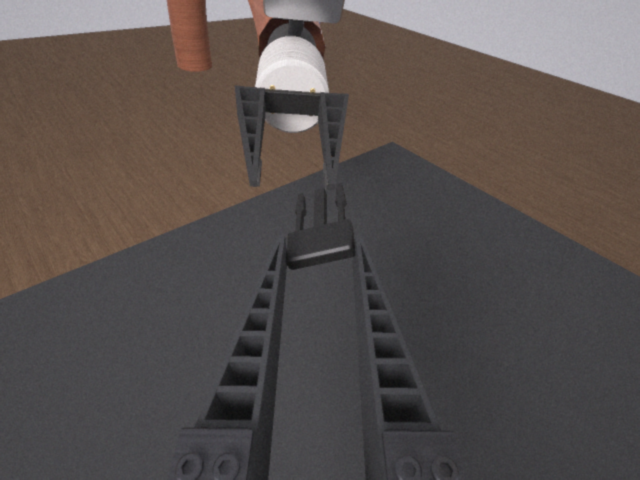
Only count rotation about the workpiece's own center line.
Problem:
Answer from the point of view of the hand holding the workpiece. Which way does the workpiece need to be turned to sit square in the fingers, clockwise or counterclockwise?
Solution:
clockwise

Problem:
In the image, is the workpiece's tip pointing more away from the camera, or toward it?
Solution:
away

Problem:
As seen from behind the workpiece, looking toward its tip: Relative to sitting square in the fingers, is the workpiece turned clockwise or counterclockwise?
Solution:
counterclockwise
